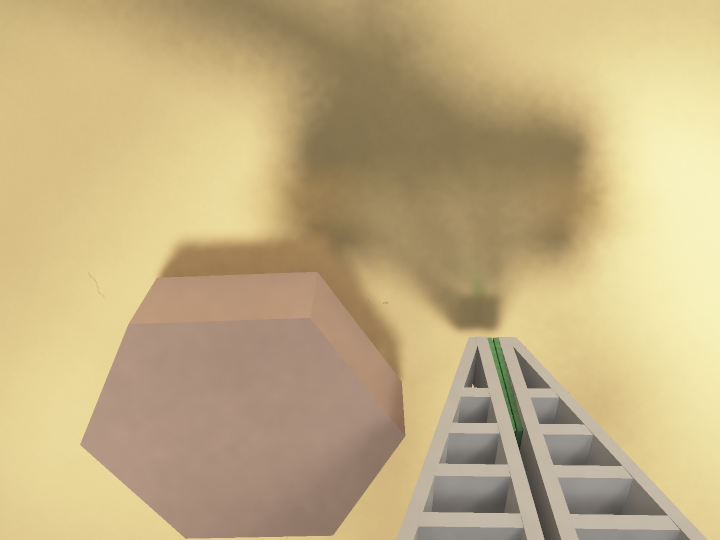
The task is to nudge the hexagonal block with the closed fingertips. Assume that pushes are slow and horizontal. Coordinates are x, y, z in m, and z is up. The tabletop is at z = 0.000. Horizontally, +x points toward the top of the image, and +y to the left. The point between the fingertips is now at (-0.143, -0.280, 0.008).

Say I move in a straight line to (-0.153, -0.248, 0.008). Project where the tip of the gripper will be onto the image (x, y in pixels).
(344, 389)

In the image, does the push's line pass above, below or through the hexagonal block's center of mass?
Through it

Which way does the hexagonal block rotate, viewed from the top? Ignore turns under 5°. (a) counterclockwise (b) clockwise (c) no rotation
c

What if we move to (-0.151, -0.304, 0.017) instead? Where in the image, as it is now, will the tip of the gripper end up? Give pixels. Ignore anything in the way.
(604, 412)

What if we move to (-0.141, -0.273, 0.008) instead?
(459, 346)

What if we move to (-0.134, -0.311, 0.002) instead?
(629, 303)
